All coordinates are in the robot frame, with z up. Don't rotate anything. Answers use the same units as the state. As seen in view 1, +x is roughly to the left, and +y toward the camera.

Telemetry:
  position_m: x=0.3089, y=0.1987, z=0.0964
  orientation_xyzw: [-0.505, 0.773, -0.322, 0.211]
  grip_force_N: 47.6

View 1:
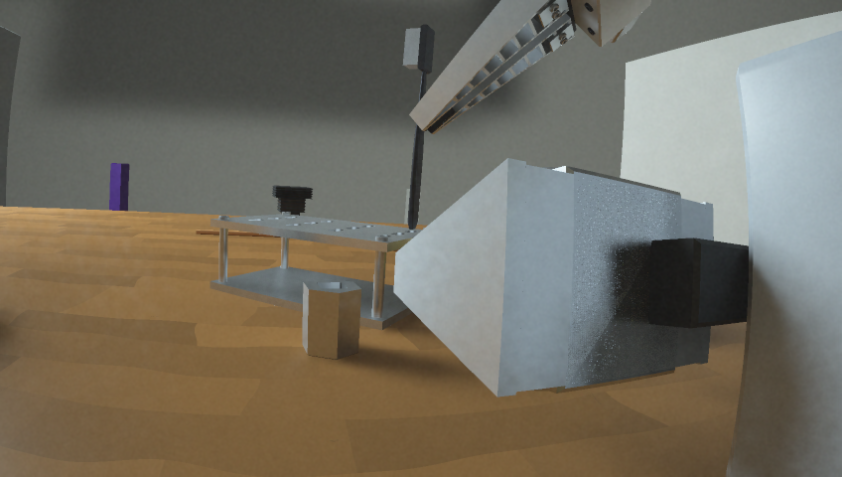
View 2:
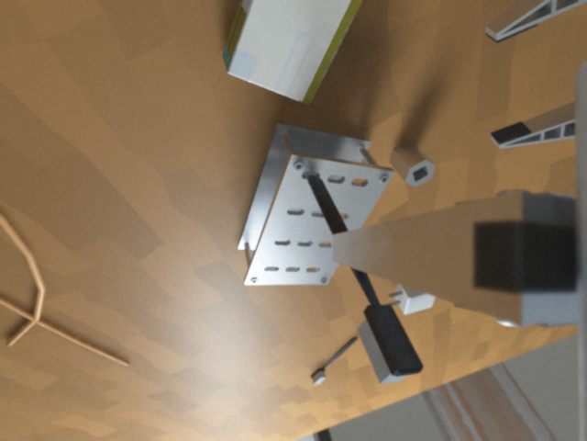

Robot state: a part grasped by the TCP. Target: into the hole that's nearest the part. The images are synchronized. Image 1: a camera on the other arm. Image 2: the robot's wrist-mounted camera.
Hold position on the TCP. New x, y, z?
x=0.3089, y=0.1987, z=0.0964
